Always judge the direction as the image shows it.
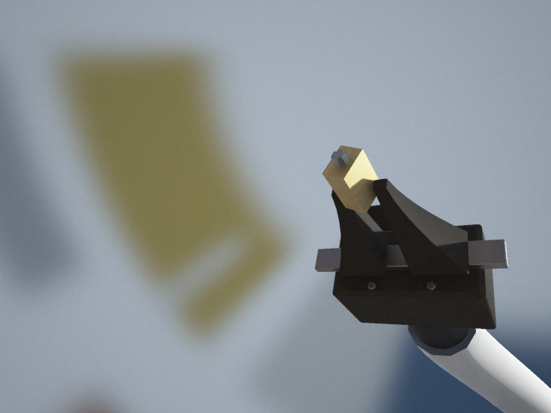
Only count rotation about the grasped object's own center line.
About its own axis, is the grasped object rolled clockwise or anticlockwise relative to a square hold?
clockwise
